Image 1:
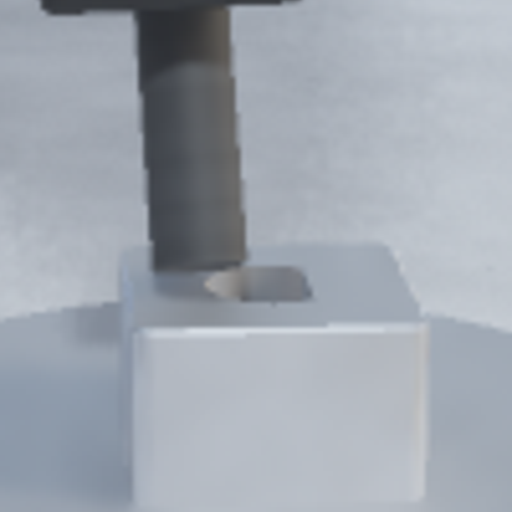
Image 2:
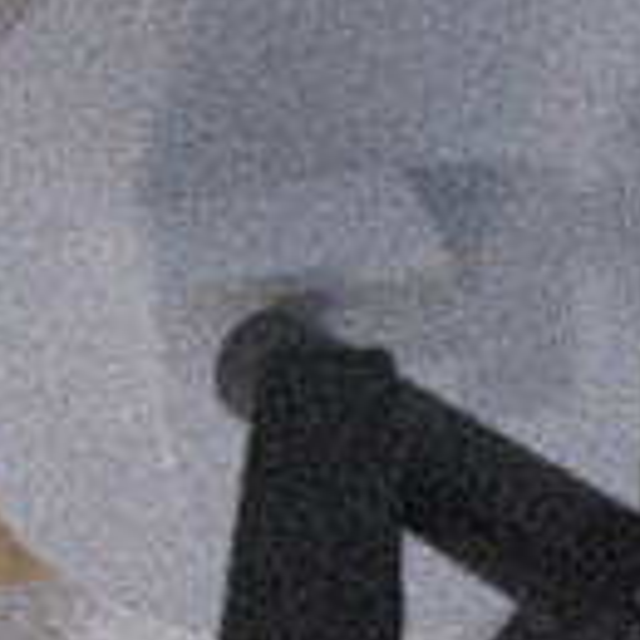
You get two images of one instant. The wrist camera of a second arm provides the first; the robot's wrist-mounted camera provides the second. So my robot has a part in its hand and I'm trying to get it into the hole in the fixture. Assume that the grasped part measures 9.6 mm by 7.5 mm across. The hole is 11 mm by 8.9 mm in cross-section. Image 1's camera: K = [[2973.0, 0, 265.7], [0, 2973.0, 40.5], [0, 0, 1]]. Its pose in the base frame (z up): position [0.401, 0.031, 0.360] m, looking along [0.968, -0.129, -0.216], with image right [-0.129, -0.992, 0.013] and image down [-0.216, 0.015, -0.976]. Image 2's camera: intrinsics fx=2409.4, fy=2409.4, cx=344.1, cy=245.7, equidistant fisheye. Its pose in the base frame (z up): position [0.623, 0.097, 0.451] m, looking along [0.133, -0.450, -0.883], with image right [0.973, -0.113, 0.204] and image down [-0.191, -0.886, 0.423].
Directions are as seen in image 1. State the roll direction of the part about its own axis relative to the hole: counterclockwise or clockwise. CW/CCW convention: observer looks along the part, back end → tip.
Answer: counterclockwise
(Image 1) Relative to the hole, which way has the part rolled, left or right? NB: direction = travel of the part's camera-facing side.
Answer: right
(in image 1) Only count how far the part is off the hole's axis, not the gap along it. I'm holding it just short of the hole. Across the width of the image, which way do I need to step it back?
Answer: To the right.
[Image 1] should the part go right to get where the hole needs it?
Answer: yes
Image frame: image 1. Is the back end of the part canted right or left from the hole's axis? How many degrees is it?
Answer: left, 4.9 deg
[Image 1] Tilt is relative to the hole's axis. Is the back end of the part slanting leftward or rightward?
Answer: It slants leftward.
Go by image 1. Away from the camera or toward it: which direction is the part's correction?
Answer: Away from the camera.
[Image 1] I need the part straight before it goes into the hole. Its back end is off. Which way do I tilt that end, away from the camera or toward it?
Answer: Toward the camera.
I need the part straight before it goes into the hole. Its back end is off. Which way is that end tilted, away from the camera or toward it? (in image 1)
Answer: Away from the camera.
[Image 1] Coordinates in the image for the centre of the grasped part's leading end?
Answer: (208, 267)
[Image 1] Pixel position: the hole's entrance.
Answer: (269, 284)
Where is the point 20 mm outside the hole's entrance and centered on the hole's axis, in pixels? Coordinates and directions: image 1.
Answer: (272, 57)
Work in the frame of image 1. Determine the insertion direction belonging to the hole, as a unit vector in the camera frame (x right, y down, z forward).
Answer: [-0.01, 0.98, 0.22]
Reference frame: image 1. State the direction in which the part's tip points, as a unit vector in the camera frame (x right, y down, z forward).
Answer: [0.08, 0.99, -0.15]
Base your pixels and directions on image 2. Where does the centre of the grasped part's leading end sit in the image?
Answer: (266, 365)
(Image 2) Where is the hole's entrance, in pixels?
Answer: (315, 401)
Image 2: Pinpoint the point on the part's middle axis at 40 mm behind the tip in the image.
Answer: (581, 561)
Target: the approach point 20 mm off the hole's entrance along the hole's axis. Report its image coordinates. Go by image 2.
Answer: (367, 530)
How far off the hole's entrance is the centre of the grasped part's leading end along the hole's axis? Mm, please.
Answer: 2.8 mm
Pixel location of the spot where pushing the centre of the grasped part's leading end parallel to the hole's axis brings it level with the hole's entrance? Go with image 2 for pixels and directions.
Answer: (259, 349)
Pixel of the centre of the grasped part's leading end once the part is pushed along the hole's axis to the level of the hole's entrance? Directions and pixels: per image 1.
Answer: (208, 299)
